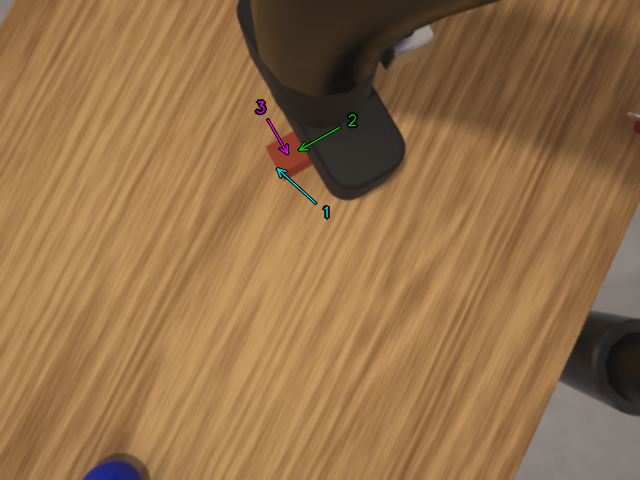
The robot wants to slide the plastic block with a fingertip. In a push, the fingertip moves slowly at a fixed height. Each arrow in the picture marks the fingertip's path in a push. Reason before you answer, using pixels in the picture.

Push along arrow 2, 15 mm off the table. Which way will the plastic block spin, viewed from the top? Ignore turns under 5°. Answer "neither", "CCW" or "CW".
Center of mass: (289, 156)
Path: (339, 127) to (299, 150)
Looking along the push, its line passes 2 mm right of the center of mass.
That leaves almost no lever to turn it.
Answer: neither
